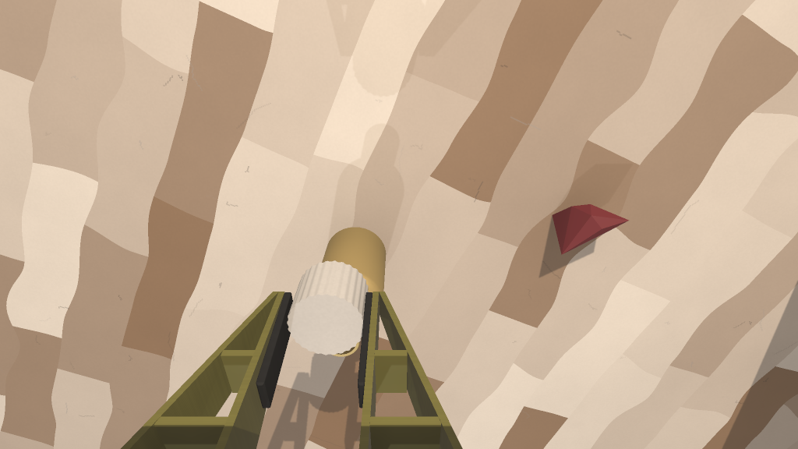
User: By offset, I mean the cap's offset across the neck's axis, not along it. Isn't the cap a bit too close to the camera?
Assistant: Yes
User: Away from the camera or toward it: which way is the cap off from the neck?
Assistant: toward
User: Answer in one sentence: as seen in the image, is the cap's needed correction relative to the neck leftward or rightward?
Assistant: Its needed correction is rightward.
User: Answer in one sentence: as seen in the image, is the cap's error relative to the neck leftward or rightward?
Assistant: Its error is leftward.
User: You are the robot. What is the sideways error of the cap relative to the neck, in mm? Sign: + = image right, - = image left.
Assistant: -5 mm
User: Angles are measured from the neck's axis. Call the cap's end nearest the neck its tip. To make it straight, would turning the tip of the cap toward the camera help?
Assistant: No
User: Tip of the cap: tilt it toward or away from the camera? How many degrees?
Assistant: Away, 3°
